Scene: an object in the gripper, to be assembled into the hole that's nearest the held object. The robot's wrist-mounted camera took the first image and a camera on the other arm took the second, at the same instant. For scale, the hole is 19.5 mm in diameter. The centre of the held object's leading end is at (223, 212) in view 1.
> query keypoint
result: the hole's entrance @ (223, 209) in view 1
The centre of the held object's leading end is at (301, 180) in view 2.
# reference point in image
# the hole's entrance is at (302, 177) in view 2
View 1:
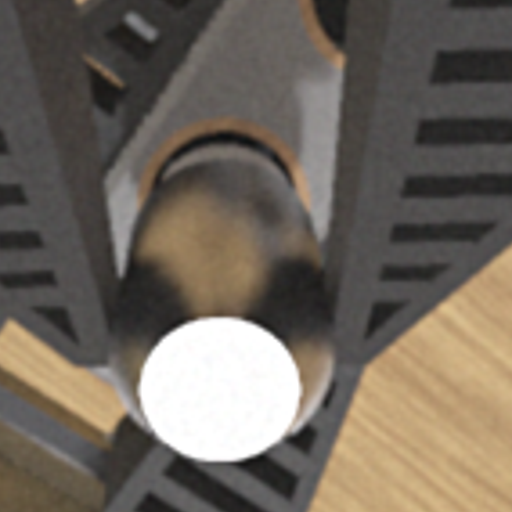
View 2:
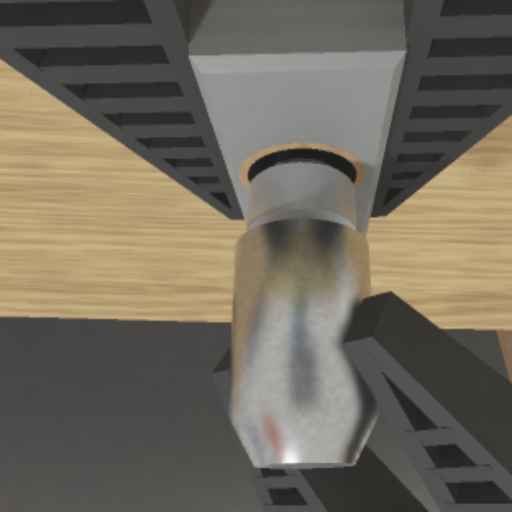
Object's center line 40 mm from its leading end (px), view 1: (220, 351)
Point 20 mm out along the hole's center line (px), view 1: (232, 256)
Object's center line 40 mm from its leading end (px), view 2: (303, 406)
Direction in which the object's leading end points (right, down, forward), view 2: [-0.02, -0.94, 0.34]
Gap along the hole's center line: 0.7 mm
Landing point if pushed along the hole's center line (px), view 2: (301, 176)
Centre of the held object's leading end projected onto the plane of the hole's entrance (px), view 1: (223, 211)

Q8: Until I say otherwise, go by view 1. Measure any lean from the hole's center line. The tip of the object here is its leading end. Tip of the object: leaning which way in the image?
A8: Right

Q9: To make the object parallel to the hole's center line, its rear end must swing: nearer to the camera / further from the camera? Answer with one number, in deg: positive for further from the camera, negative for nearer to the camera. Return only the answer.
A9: -3.6

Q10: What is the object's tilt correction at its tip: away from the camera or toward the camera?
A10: The tip needs 3.6° away from the camera.

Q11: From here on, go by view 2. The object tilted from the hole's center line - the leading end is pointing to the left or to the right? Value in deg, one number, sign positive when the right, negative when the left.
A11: 0.0

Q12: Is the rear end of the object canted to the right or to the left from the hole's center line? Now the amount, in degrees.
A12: 0.0°
